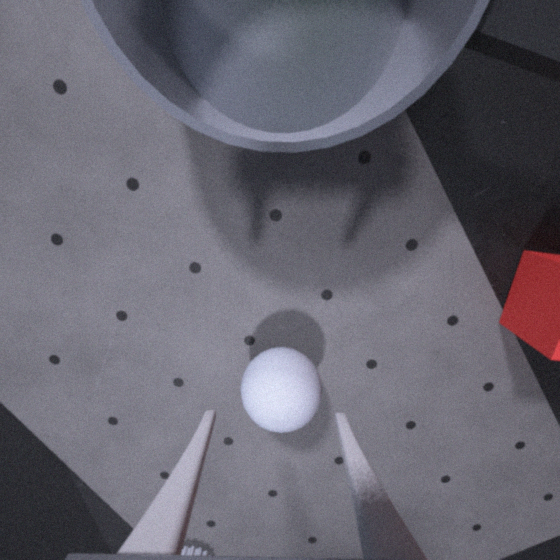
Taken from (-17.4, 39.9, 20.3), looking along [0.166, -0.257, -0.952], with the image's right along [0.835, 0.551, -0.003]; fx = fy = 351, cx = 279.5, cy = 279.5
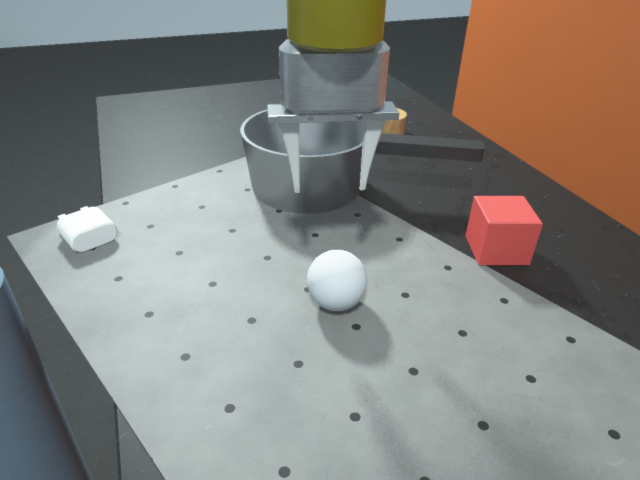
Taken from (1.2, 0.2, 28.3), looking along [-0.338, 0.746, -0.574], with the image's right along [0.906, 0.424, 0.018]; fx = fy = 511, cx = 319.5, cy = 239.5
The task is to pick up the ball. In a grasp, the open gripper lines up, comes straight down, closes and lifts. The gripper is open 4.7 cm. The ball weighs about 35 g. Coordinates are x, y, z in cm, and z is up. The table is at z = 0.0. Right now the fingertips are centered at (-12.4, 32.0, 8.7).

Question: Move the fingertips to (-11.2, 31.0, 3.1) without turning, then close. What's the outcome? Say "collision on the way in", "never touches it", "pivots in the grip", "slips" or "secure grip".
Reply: slips

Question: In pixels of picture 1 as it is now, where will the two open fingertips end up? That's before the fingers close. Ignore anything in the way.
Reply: (244, 367) and (327, 369)

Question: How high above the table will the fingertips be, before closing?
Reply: 3.1 cm

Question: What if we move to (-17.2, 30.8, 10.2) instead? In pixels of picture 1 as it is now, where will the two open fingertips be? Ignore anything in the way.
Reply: (69, 401) and (207, 404)

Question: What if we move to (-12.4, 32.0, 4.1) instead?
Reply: (232, 352) and (322, 354)
